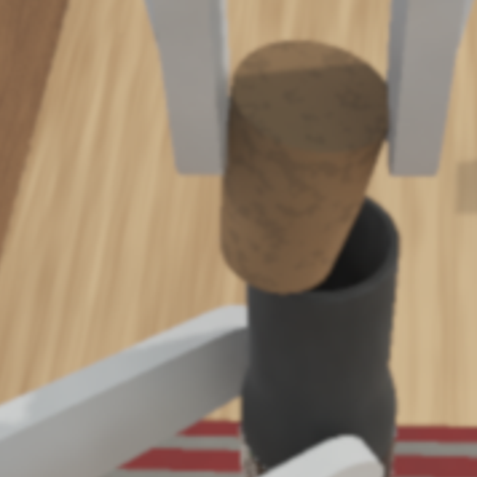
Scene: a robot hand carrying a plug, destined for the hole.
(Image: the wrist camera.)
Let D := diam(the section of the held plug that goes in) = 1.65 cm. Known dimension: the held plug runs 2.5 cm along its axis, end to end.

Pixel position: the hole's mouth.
(322, 239)
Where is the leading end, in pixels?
(276, 248)
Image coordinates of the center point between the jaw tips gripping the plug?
(307, 146)
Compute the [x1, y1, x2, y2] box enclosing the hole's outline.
[253, 189, 391, 292]
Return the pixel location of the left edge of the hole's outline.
(253, 238)
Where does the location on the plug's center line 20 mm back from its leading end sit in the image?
(305, 127)
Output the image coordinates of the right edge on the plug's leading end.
(333, 254)
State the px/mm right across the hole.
8.0
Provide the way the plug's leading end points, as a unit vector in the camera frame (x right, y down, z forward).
[-0.18, 0.66, 0.73]
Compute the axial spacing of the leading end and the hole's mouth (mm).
4.9 mm
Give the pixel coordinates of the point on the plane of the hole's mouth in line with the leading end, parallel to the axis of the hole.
(277, 274)
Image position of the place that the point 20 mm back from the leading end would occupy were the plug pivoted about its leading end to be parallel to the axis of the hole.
(274, 125)
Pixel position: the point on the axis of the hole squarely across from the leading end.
(322, 212)
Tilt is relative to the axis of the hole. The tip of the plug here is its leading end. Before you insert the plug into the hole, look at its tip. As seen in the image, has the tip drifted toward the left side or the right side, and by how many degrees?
The left side, 10 degrees
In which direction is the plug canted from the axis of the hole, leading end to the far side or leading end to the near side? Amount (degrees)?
0°
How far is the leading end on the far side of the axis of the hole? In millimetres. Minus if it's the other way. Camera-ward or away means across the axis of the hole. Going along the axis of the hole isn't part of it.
-5.9
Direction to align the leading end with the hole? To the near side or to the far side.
Far side
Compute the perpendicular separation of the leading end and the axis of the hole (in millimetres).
8.1 mm
